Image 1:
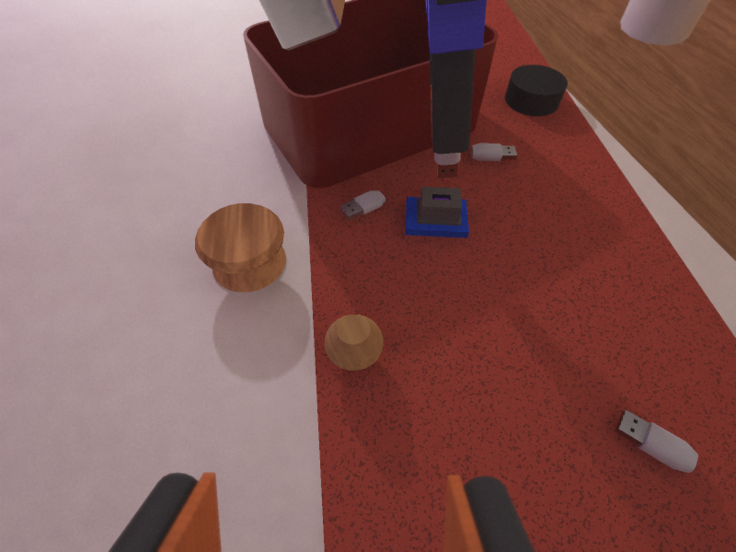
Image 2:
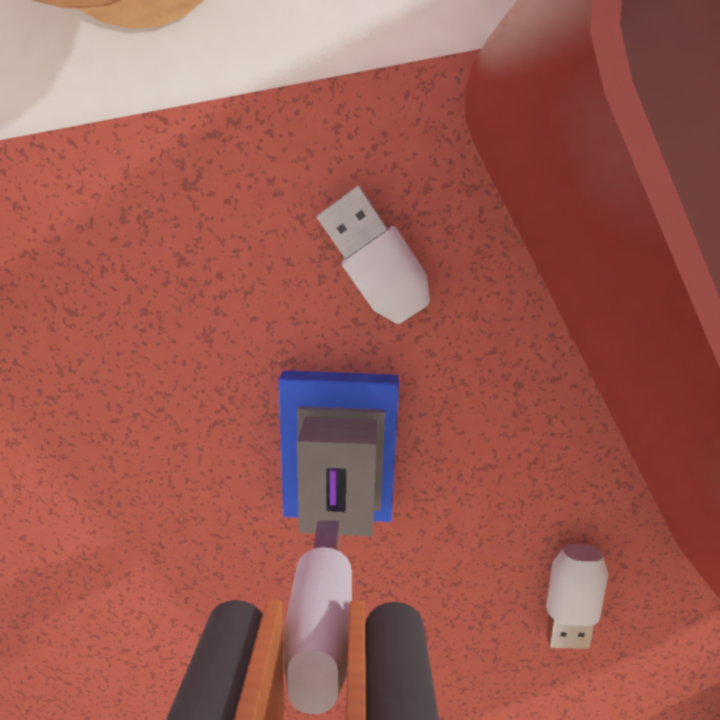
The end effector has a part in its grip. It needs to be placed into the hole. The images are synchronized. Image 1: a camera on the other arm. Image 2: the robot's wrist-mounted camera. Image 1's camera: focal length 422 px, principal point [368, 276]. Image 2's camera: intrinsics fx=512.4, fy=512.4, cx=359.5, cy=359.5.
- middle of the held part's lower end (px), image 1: [447, 175]
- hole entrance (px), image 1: [441, 197]
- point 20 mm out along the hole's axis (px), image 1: [446, 174]
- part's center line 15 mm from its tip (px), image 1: [447, 155]
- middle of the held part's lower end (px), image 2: [328, 546]
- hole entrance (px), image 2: [336, 490]
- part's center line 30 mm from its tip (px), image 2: [315, 658]
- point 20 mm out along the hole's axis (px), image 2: [327, 547]
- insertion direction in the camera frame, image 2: [0.04, -0.34, 0.94]
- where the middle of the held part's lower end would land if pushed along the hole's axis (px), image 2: [336, 493]
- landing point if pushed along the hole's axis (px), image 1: [442, 197]
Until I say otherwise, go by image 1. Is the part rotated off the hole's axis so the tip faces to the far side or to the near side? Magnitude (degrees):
near side, 1°
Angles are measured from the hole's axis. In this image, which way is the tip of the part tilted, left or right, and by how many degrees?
Right, 8 degrees
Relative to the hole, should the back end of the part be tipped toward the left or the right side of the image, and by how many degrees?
Toward the right side, 8 degrees
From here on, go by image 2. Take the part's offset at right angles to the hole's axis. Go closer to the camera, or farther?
Closer.
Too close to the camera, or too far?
Too far.
